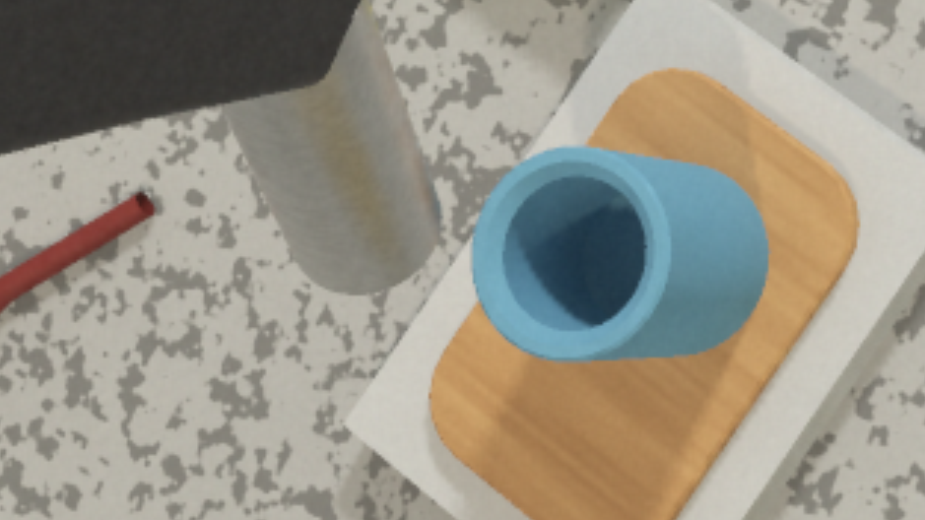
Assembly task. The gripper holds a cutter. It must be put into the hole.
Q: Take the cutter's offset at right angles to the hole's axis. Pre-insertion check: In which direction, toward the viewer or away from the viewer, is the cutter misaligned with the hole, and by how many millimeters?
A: Toward the viewer, 1.3 mm
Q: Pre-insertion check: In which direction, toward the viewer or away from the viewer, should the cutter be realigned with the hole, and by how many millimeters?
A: Away from the viewer, 1.3 mm
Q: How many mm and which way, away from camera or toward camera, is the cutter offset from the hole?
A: 1.3 mm toward the camera.
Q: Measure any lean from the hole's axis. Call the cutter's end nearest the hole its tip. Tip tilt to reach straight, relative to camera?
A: 15° toward the camera.
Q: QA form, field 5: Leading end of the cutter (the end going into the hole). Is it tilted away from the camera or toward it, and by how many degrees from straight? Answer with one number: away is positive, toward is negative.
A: 15°
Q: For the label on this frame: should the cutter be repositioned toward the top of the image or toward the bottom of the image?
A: Bottom
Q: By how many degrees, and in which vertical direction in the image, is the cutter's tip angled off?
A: 25° down
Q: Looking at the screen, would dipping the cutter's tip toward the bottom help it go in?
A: No
